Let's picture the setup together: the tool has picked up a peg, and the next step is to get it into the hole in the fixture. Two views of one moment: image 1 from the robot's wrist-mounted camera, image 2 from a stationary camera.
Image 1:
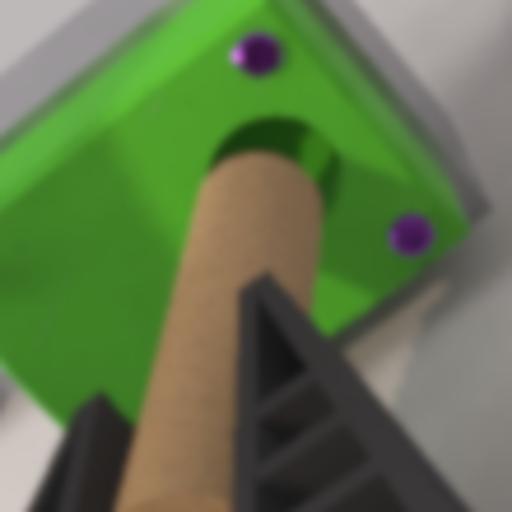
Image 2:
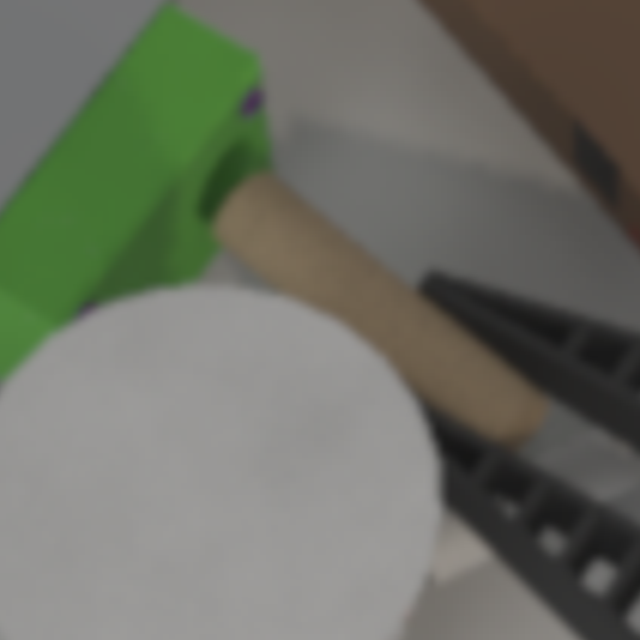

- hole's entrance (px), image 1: [275, 179]
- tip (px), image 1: [260, 209]
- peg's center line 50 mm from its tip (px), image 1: [210, 481]
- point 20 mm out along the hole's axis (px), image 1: [284, 248]
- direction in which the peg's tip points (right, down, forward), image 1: [0.13, -0.35, 0.93]
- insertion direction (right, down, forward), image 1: [0.00, -0.26, 0.97]
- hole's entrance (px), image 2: [224, 178]
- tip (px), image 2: [244, 206]
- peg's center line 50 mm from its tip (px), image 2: [469, 394]
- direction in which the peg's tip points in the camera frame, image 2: [-0.74, -0.62, 0.26]
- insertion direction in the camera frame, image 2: [-0.84, -0.51, 0.21]
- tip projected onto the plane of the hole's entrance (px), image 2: [215, 189]
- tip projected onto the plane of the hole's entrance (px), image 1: [258, 191]
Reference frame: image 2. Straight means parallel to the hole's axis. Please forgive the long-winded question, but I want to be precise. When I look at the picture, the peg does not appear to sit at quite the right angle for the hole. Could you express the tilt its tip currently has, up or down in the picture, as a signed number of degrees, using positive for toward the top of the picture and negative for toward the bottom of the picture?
+8.6°
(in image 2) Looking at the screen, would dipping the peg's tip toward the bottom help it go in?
Yes
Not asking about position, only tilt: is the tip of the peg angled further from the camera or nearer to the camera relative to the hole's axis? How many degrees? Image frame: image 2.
further, 3.5 deg
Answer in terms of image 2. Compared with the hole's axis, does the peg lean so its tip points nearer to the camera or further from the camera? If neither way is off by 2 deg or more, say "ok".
further
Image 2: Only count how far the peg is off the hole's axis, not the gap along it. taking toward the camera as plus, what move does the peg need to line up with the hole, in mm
-1.0 mm
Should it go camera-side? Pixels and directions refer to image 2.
No.
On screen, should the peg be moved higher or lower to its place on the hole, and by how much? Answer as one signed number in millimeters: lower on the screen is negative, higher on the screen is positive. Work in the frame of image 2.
+2.3 mm
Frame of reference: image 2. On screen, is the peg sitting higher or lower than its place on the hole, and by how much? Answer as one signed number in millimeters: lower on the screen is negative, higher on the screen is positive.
-2.3 mm
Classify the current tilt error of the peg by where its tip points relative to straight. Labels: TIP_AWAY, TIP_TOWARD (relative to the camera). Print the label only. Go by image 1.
TIP_TOWARD
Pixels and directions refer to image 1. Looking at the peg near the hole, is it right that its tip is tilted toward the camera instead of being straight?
Yes
